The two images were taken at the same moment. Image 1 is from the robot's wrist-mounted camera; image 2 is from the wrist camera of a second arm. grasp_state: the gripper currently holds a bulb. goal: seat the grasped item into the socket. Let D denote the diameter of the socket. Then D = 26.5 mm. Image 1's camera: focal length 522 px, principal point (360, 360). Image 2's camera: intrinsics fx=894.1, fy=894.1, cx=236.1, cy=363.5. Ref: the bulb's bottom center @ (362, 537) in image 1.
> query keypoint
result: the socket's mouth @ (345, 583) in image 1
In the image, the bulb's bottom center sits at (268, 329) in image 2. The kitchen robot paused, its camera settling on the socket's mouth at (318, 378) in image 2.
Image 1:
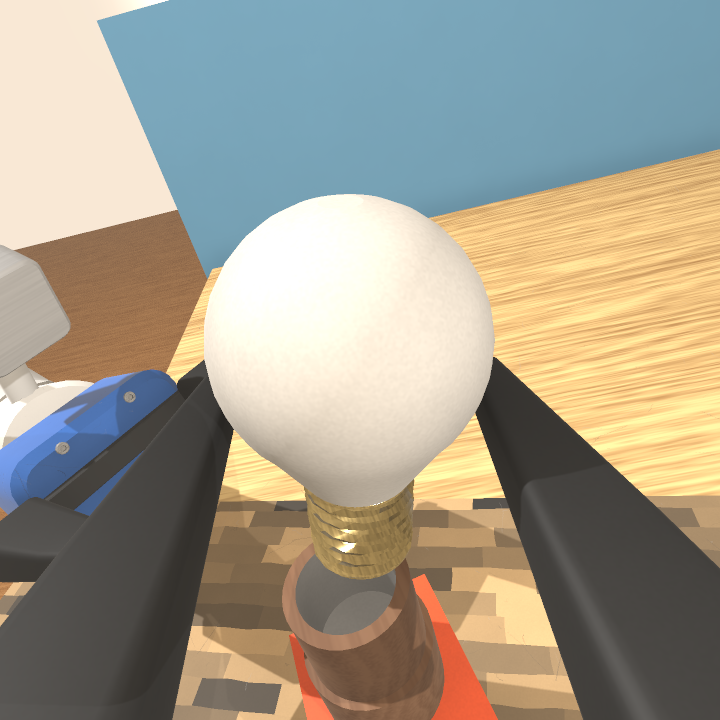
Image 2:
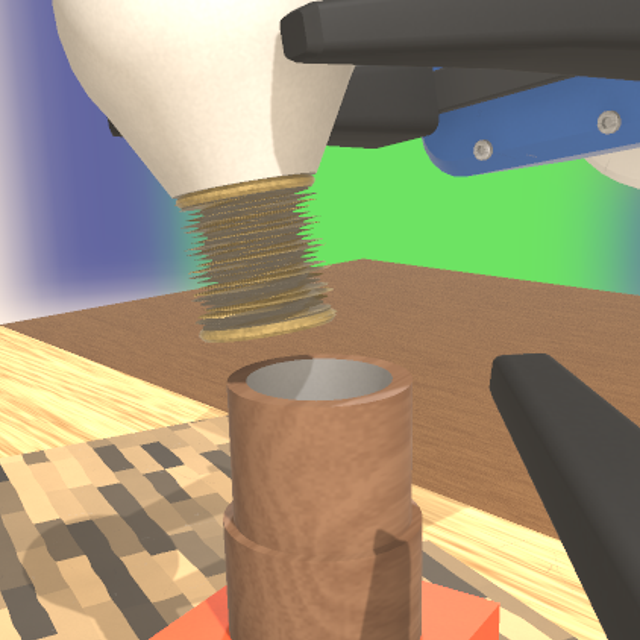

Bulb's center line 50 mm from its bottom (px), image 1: (352, 376)
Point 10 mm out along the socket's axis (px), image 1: (335, 560)
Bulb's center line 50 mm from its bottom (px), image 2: (221, 47)
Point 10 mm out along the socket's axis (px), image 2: (317, 324)
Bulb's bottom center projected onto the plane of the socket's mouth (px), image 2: (269, 377)
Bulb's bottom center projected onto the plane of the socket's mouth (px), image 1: (370, 558)
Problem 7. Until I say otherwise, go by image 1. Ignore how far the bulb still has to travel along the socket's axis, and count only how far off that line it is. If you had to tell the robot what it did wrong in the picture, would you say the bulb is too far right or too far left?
I'd say it's too far right.
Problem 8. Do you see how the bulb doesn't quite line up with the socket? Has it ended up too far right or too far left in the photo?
It's ended up too far right.
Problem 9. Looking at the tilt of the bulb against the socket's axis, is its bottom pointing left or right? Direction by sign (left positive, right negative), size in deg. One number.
10
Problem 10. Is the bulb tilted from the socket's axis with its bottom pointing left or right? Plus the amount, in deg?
Left, 10°
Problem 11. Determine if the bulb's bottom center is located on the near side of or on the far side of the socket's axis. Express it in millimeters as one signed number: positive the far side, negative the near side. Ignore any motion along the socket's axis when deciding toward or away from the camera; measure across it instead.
3.7
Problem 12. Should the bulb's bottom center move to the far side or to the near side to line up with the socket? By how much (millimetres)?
Near side, 3.7 mm
